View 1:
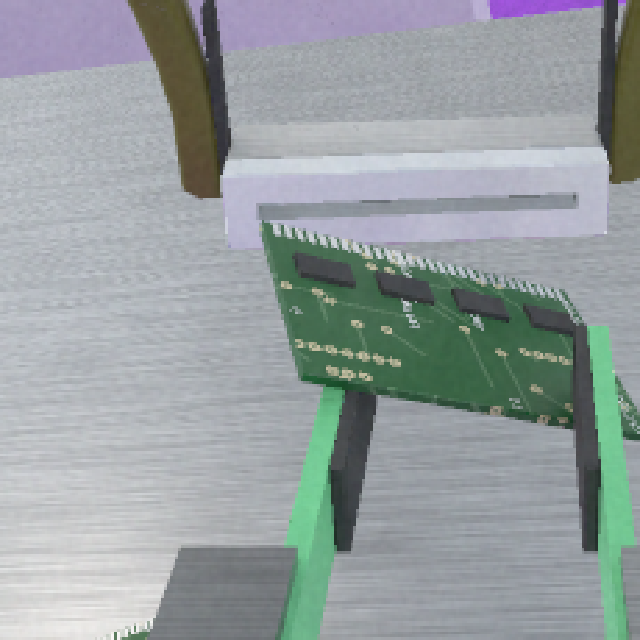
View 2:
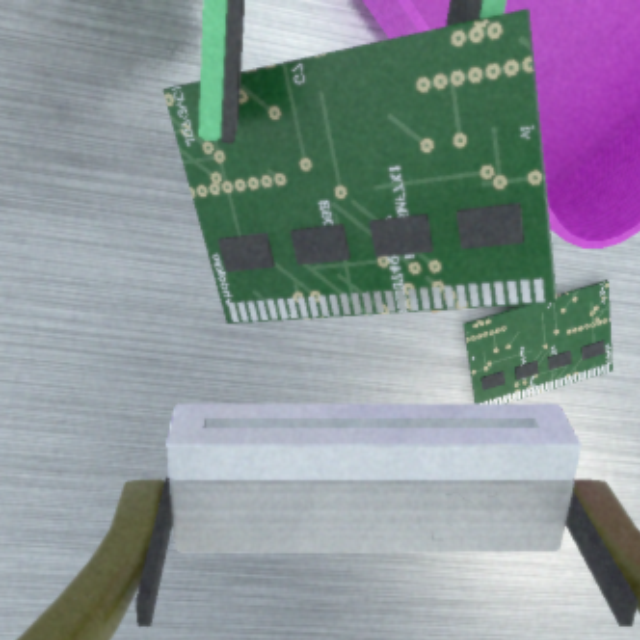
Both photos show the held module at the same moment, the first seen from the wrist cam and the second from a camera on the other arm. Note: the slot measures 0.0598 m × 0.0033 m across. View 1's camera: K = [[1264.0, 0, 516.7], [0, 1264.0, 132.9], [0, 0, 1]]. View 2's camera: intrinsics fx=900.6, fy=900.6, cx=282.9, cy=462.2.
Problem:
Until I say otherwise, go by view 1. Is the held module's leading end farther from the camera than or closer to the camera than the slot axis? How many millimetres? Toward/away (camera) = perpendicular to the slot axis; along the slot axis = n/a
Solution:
0 mm
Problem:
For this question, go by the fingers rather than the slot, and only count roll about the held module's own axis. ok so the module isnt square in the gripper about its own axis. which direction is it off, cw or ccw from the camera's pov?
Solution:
cw
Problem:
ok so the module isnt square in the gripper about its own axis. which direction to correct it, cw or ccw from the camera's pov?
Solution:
ccw
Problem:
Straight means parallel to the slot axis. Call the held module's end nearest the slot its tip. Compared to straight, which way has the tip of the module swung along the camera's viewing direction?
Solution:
Toward the camera
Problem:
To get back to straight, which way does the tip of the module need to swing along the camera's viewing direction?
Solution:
Away from the camera
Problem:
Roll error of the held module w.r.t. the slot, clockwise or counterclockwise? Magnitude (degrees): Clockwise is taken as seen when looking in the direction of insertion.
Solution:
25.0 deg clockwise
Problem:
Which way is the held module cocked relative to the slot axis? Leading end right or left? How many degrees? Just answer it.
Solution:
13.2 deg left
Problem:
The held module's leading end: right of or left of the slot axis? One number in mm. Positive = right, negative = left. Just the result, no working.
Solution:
0
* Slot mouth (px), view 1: (418, 206)
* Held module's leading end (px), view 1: (420, 260)
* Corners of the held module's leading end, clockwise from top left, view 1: (267, 220), (560, 289), (556, 296), (263, 228)
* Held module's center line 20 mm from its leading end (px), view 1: (451, 328)
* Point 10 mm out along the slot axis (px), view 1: (419, 232)
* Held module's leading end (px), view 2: (377, 313)
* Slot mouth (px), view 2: (370, 423)
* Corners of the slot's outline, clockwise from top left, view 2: (204, 418), (535, 418), (539, 427), (203, 427)
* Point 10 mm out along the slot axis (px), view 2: (373, 373)
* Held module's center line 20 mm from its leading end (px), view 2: (354, 193)
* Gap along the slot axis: 21 mm
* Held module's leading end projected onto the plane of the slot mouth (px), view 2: (371, 424)
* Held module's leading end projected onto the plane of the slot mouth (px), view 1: (418, 204)
